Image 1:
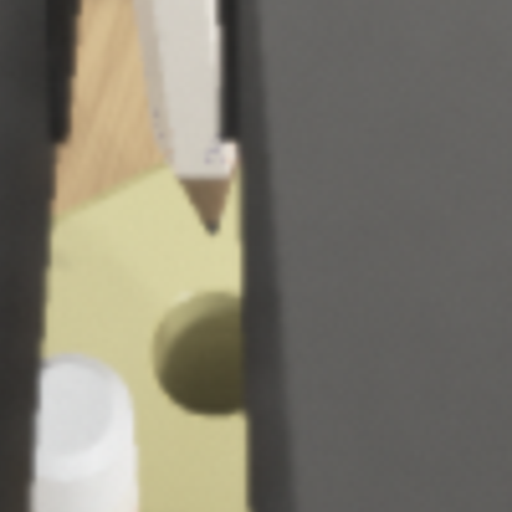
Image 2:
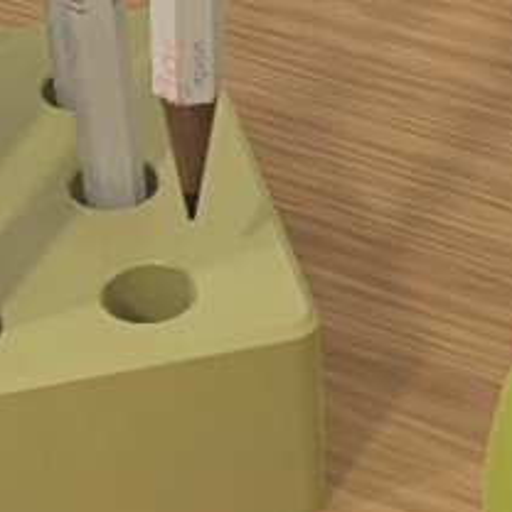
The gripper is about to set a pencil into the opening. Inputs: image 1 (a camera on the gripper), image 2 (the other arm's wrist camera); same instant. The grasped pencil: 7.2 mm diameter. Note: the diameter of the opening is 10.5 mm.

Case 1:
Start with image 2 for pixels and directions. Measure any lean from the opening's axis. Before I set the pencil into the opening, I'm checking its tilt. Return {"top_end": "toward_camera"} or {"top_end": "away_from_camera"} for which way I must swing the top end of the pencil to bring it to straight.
{"top_end": "toward_camera"}

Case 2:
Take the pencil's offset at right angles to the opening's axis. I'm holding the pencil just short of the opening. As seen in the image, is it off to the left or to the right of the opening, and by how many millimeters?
To the right, 5.3 mm

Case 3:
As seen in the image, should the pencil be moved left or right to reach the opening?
Left

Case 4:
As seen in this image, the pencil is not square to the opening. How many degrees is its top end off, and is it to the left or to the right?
3 degrees, to the right

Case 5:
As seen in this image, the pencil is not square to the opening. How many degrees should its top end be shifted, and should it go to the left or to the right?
3 degrees, to the left

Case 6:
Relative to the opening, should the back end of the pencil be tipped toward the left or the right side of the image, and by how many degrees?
Toward the left side, 3 degrees

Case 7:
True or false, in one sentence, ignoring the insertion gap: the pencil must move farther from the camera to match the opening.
True, it must move farther from the camera.
